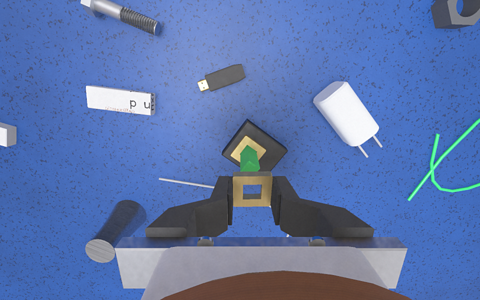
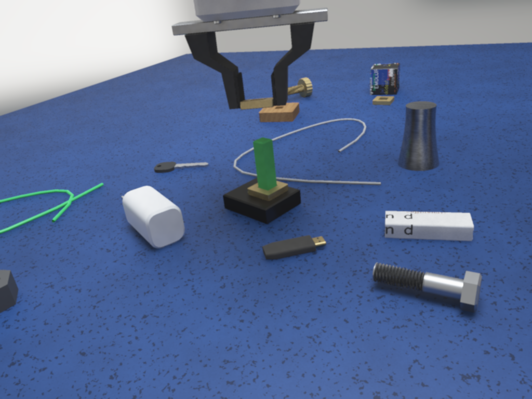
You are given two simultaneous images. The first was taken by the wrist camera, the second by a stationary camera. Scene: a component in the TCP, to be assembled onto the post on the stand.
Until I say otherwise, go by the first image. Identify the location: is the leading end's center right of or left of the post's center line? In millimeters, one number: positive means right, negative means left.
0

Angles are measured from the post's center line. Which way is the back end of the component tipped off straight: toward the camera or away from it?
The back end is tipped away from the camera.

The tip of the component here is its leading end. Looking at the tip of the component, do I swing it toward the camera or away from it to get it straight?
Away
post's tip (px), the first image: (250, 170)
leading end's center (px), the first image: (251, 186)
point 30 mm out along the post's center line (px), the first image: (252, 193)
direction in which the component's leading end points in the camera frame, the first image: [-0.02, -0.48, 0.88]
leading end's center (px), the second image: (259, 107)
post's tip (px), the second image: (262, 139)
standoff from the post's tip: 22 mm
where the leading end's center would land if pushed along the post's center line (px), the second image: (262, 139)
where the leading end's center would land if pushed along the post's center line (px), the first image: (250, 170)
